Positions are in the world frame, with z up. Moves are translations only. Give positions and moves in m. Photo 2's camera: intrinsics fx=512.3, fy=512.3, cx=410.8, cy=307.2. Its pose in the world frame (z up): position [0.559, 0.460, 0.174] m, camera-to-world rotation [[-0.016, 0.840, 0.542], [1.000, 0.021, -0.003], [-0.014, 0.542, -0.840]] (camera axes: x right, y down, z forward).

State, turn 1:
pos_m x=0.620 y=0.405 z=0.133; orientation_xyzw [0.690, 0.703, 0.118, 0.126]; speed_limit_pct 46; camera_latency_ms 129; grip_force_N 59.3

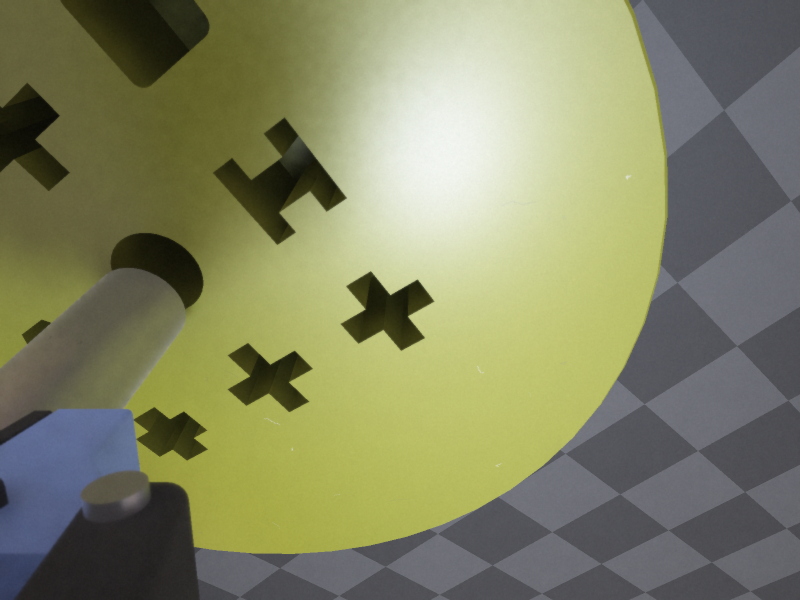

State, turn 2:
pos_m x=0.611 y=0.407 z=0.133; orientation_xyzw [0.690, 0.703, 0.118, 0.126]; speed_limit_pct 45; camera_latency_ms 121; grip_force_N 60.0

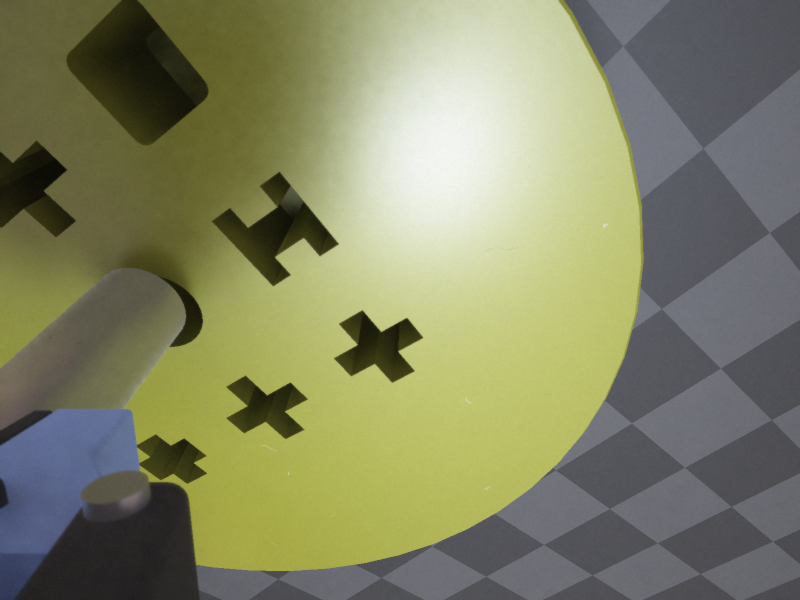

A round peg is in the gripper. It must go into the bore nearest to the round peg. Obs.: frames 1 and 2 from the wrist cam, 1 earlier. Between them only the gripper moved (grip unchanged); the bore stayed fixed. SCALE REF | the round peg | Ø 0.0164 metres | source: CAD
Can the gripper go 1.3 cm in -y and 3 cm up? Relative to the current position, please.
x=0.000 y=-0.013 z=0.030

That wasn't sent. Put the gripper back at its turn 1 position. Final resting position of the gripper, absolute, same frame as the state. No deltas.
x=0.620 y=0.405 z=0.133
